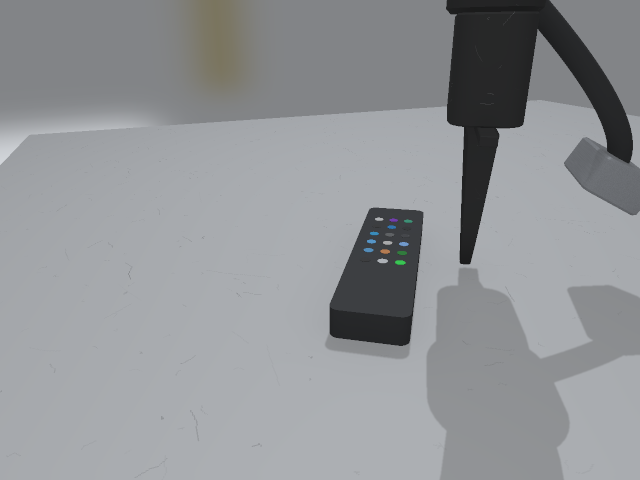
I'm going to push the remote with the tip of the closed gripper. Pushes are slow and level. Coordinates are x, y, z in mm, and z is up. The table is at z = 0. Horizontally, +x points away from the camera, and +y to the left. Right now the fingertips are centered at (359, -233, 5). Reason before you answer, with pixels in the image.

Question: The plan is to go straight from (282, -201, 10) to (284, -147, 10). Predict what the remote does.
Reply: Center of mass: (385, 261)
Path: (446, 311) to (356, 310)
Looking along the push, its line passes 70 mm left of the center of mass.
Pushing on the left turns it clockwise.
Answer: It slides, and turns clockwise by about 20° (seen from above).
